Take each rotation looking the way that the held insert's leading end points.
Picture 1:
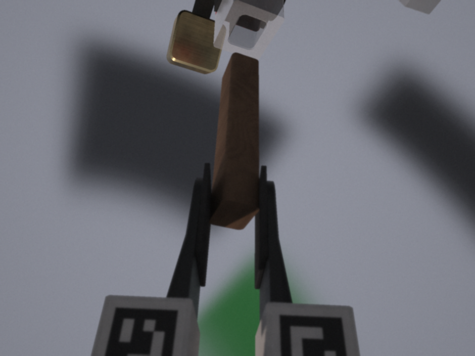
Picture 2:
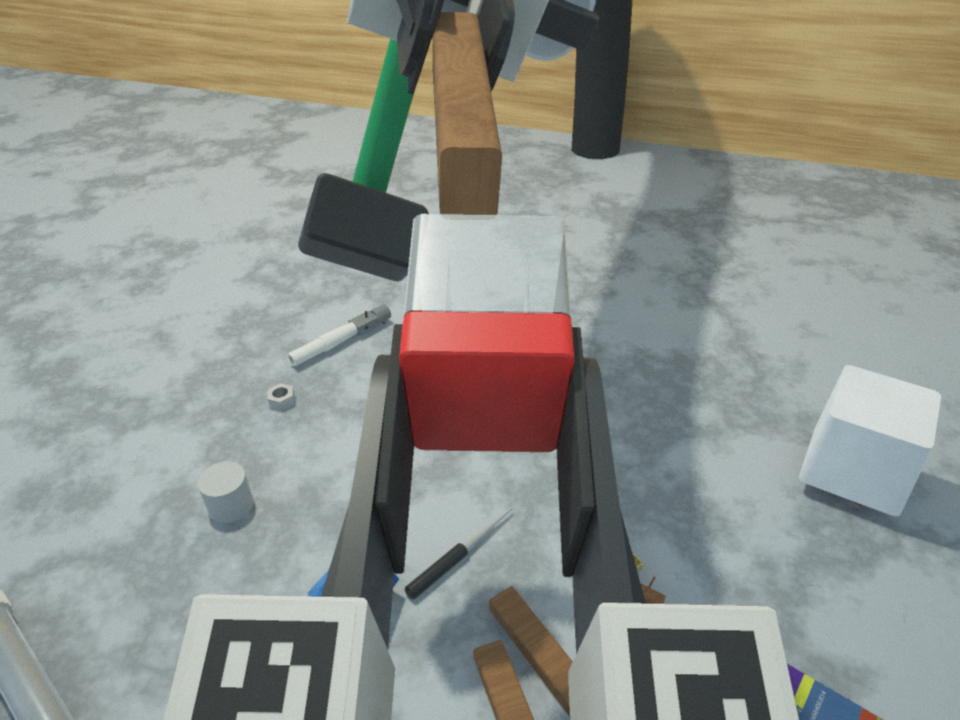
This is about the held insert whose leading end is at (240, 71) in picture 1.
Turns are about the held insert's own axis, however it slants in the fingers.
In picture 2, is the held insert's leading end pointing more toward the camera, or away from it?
Toward
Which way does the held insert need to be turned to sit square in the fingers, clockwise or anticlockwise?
Anticlockwise
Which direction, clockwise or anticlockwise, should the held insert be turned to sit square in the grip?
Anticlockwise
